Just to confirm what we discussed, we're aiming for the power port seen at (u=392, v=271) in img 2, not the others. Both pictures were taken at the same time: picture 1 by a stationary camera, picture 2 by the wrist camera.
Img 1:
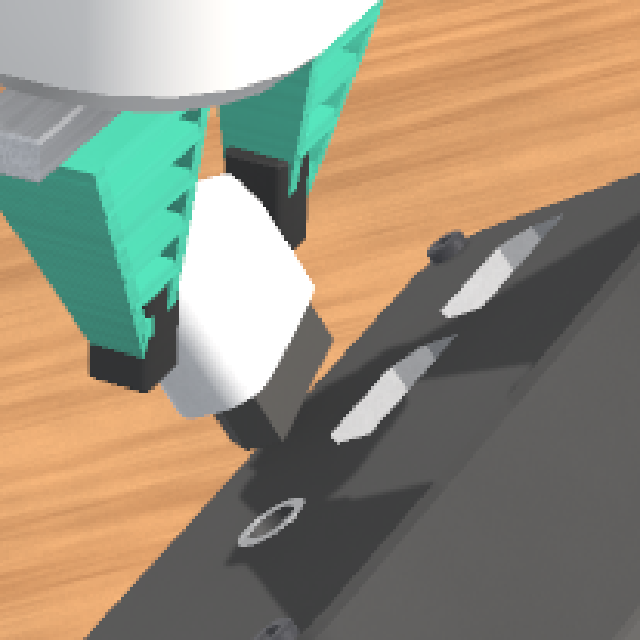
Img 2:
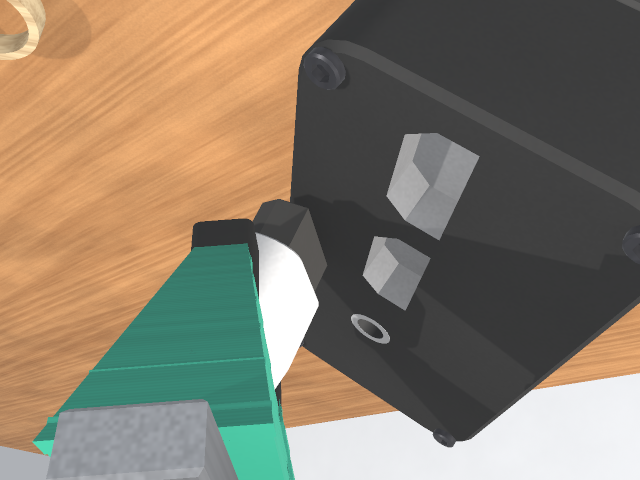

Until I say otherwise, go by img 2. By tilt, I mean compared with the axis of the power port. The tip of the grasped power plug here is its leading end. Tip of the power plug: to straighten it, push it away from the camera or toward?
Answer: Away
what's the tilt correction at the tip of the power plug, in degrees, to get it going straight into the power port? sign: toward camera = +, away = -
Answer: -3.8°
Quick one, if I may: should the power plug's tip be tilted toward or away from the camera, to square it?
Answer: Away
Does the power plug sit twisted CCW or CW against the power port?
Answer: It sits twisted 11.7° CCW.
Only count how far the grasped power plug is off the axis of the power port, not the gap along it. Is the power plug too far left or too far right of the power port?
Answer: left
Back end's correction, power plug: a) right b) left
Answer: b
